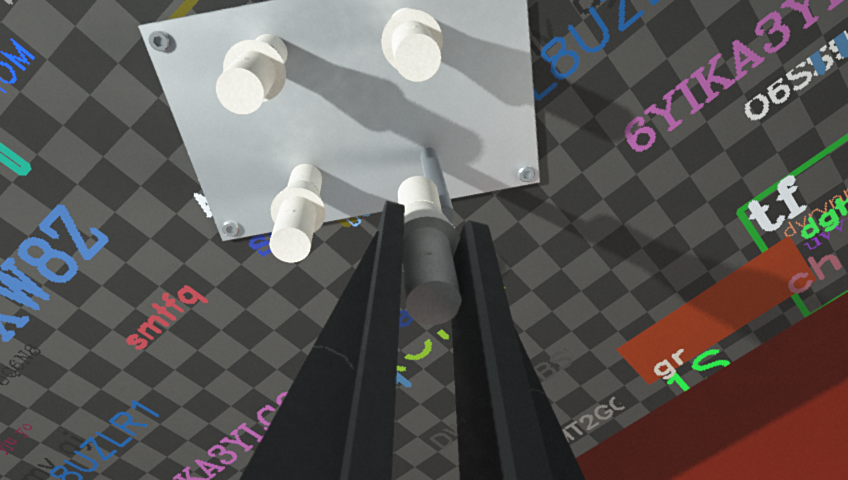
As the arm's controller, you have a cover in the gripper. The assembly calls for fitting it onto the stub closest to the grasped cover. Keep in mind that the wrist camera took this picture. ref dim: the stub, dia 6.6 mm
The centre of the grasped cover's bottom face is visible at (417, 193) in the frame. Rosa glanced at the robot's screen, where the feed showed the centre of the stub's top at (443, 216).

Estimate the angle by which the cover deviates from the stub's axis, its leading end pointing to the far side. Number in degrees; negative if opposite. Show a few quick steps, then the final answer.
If it were straight, the cover would be seen about 25° from end-on
It's seen about 28° from end-on
Its back end leans 28 - 25 = 3° to the far side, so its leading end points to the near side
Answer: -3
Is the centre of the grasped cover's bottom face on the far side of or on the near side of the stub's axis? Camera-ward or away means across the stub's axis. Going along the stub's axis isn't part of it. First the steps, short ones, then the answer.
Leading end at (417, 193), stub at (443, 216)
Gap along the axis ≈ 0.4 mm
Pushed straight on, it lands at (417, 192)
Its miss has a component of 28.3 px to the near side
Scale that way ≈ 2.99 px/mm
Offset = 28.3 / 2.99 = 9.5 mm
Answer: near side
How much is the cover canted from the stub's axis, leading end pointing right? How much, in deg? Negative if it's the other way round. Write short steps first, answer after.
Leading end at (417, 193)
50 mm back along its center line: (432, 297)
If it were straight, that would be at (434, 288)
The difference has a component of 3.4 px left
At about 4.52 px/mm, that's 3.4 / 4.52 = 0.8 mm
Its back end leans asin(0.8 / 50) = 1° that way, so its leading end points right
Answer: 1
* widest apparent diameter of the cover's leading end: 40 px
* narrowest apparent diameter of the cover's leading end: 35 px
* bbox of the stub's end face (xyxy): [435, 208, 452, 224]
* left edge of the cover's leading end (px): (398, 197)
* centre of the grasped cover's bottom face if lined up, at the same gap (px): (444, 216)
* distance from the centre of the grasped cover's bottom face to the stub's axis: 11.3 mm
